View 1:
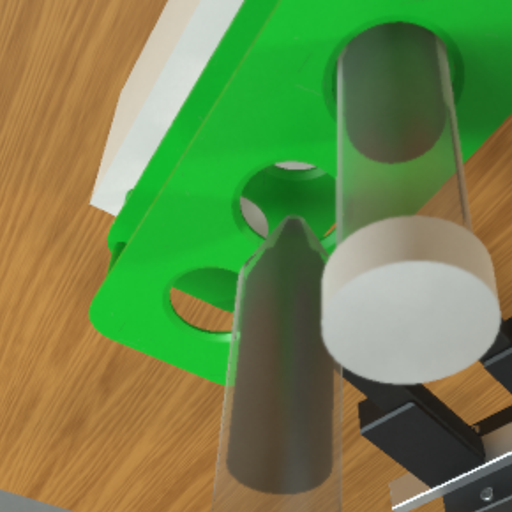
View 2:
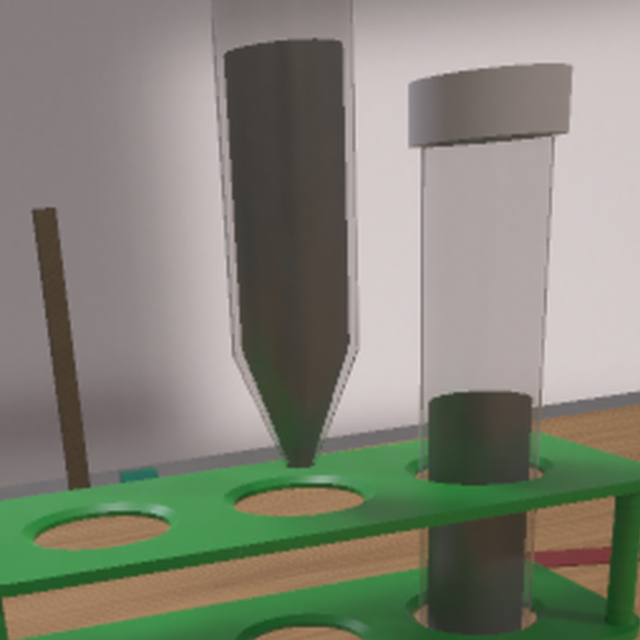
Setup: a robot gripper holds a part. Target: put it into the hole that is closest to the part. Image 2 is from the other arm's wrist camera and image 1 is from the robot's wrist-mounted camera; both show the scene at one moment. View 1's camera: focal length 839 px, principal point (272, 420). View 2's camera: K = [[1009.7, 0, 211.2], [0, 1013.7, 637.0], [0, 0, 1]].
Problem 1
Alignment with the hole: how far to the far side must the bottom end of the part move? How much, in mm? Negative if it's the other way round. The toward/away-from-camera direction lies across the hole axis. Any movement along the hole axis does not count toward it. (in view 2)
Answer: +0.2
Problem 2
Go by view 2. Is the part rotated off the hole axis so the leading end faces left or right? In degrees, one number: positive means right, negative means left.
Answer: 0.0
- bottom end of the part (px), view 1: (293, 224)
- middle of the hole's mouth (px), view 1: (292, 209)
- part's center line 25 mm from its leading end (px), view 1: (289, 303)
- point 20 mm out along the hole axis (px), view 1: (289, 270)
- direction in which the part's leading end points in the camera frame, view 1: [0.06, -0.79, 0.61]
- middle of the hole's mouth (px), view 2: (298, 494)
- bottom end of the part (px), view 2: (300, 465)
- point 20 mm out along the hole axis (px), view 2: (293, 382)
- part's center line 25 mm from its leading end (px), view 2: (294, 319)
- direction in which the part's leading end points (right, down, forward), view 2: [0.07, 0.92, 0.38]
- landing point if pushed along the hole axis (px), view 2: (301, 494)
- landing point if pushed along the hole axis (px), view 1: (294, 209)
